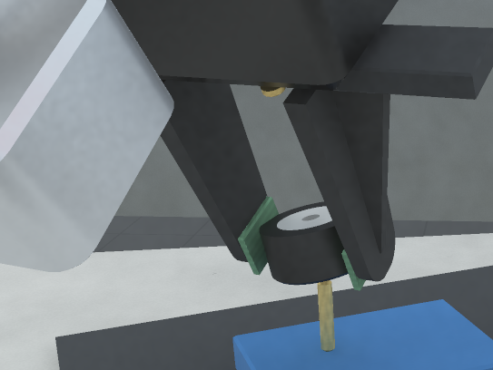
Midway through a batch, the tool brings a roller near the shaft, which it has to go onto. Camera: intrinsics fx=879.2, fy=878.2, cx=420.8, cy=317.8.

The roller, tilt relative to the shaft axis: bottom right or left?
Right
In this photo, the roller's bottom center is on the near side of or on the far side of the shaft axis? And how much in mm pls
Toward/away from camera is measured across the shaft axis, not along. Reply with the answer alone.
Near side, 7.5 mm
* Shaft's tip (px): (324, 280)
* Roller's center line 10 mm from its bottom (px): (314, 230)
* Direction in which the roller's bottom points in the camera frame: [0.19, 0.90, 0.39]
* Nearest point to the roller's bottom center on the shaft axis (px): (323, 256)
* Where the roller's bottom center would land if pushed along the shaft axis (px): (324, 290)
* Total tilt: 11°
